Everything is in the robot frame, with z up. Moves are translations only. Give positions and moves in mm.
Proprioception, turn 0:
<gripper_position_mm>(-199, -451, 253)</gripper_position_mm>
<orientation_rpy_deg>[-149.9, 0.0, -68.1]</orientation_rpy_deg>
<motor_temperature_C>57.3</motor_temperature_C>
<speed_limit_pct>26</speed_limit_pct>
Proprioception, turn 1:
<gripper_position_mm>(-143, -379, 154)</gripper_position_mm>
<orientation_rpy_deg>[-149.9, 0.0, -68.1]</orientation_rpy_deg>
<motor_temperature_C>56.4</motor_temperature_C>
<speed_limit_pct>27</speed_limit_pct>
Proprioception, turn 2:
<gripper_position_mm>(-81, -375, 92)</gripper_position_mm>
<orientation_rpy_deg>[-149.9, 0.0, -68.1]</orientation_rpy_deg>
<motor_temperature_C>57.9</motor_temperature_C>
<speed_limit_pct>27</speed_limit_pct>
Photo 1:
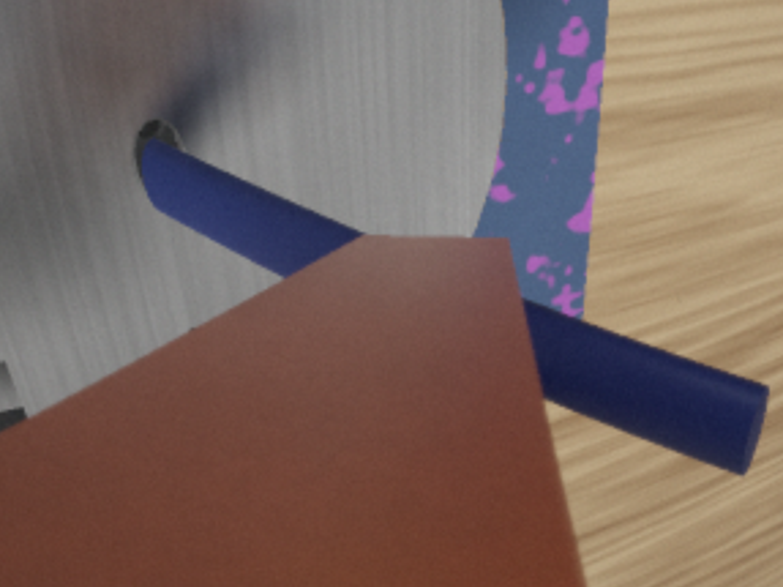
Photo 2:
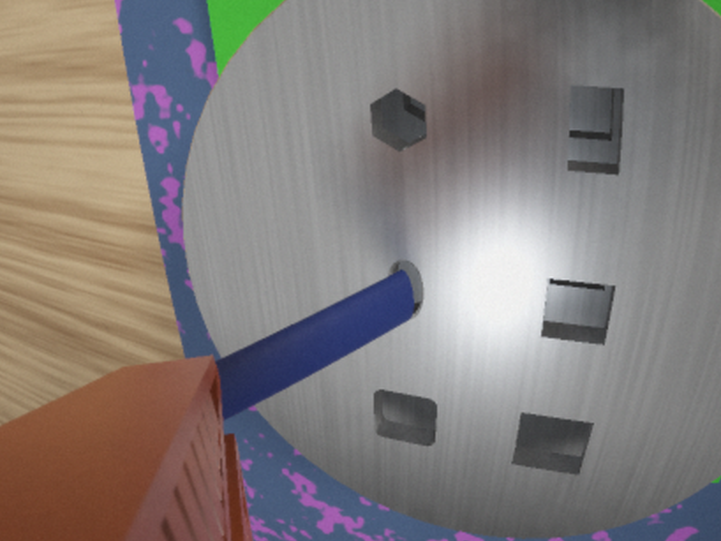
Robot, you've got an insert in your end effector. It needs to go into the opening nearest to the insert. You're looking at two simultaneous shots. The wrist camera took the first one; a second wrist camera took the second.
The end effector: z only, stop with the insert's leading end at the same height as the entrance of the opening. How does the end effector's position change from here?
(0, 0, -2)
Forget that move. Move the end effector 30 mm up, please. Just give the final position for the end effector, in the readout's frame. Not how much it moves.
(-81, -375, 122)
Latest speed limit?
27%
